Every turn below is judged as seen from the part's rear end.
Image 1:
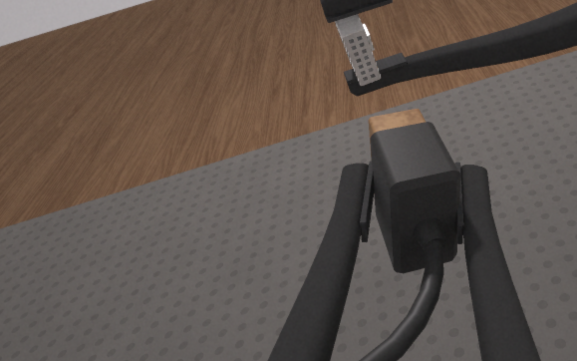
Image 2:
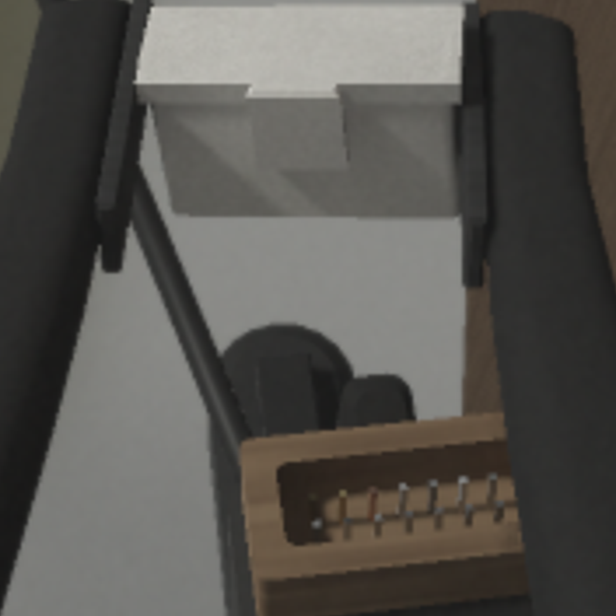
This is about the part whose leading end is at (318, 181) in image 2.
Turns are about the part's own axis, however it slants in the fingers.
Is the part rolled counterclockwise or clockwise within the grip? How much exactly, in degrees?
3 degrees clockwise
